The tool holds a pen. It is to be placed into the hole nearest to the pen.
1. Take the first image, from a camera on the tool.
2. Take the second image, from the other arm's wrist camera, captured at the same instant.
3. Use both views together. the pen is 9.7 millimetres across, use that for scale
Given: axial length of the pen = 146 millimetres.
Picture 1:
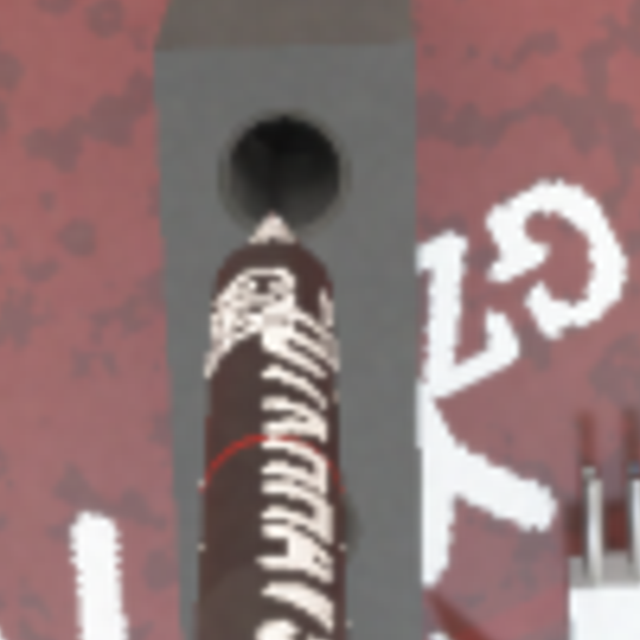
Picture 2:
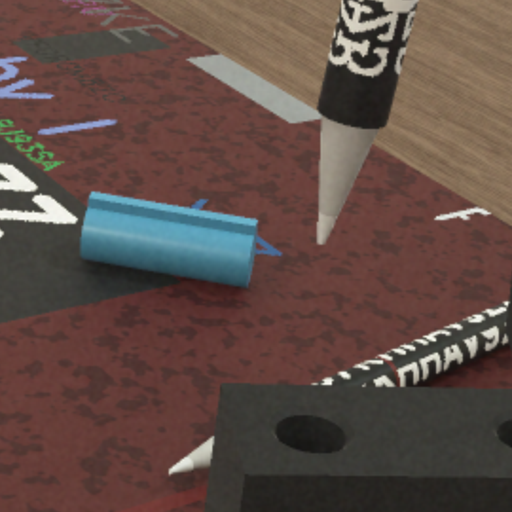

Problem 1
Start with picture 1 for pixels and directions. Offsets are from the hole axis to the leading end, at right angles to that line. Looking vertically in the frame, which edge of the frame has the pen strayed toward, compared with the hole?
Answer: The top edge
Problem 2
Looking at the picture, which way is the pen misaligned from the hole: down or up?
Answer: Up
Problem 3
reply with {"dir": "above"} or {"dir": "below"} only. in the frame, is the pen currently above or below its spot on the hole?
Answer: {"dir": "above"}
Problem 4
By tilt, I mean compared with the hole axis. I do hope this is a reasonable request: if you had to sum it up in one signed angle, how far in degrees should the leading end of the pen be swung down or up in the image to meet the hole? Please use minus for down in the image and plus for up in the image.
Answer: -4.8°
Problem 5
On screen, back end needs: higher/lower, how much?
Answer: Higher, 4.8°
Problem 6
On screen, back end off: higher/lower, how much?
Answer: Lower, 4.8°
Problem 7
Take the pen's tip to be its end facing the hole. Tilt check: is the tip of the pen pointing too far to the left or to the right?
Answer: left
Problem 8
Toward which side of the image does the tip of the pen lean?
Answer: Left
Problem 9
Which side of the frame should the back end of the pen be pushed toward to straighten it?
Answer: Left
